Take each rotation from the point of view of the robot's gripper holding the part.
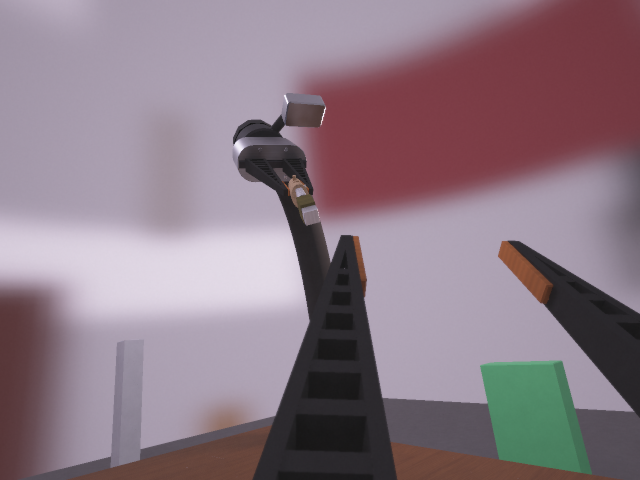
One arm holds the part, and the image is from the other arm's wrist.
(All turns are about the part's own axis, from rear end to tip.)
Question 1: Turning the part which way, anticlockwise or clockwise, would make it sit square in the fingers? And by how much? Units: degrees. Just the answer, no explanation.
anticlockwise, 15°
